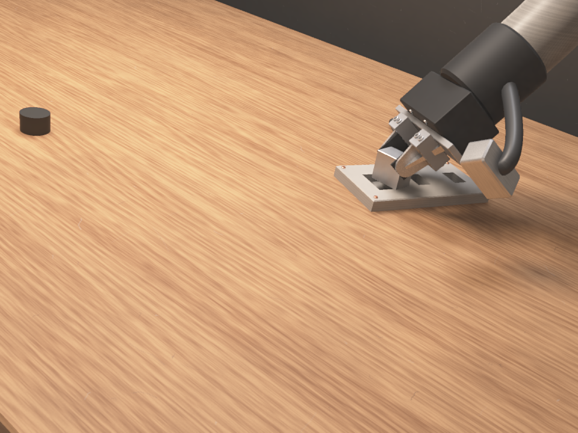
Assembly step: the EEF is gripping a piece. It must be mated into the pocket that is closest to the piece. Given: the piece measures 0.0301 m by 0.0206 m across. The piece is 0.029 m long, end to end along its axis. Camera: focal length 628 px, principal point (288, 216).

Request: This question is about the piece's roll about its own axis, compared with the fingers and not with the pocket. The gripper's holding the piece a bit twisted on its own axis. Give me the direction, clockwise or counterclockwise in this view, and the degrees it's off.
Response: Counterclockwise, 32°
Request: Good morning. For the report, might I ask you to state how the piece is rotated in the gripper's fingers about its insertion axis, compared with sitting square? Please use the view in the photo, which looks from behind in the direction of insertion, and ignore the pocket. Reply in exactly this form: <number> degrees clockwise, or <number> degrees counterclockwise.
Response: 32 degrees counterclockwise
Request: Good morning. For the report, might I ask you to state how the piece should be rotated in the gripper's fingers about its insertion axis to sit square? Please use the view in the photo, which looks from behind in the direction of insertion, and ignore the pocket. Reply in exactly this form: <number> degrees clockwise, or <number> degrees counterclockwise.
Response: 32 degrees clockwise
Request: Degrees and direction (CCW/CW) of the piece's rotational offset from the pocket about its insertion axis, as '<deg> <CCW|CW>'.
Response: 18 CCW
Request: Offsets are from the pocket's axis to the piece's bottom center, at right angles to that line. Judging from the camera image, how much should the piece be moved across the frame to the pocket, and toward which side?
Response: 9 mm toward the left
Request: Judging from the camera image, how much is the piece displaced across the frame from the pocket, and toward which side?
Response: 9 mm toward the right
